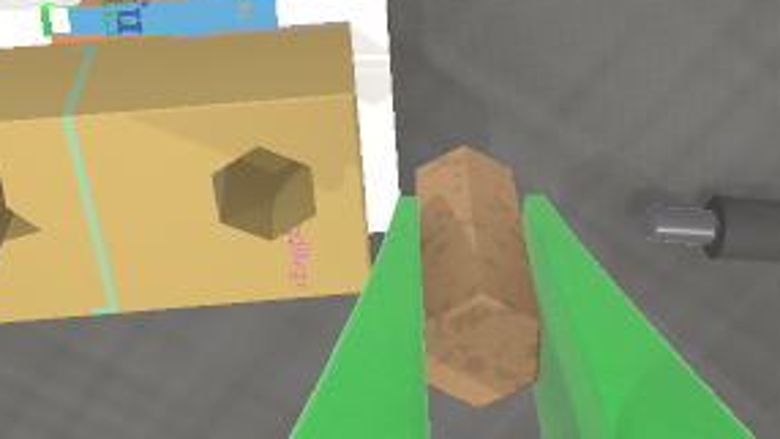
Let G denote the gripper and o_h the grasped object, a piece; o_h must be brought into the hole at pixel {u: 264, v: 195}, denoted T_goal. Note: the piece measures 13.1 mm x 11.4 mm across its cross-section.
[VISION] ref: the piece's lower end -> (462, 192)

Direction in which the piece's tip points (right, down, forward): [-0.01, -0.47, 0.88]
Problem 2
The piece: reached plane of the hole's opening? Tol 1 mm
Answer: No
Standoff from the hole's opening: 6.1 mm
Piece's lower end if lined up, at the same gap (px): (262, 221)
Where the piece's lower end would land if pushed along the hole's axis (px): (457, 166)
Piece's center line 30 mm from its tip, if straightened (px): (494, 353)
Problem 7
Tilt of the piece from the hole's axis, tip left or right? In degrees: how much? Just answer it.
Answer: Right, 3°
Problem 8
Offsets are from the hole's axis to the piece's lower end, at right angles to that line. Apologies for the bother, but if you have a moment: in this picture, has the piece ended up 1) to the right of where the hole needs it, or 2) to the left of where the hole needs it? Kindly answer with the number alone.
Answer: 1
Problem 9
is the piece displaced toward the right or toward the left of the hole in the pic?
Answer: toward the right
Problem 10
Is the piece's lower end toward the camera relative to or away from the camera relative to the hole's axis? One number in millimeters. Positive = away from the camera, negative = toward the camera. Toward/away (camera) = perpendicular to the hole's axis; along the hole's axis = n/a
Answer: -2.4
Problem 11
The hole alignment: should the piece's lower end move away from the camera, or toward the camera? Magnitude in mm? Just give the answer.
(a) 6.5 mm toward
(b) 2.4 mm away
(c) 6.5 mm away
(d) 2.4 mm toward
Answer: b
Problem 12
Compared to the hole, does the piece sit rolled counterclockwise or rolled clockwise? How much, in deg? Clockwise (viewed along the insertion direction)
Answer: Clockwise, 3°
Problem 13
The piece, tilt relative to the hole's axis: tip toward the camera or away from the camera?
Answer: Away
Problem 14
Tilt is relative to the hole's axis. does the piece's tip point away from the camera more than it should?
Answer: yes
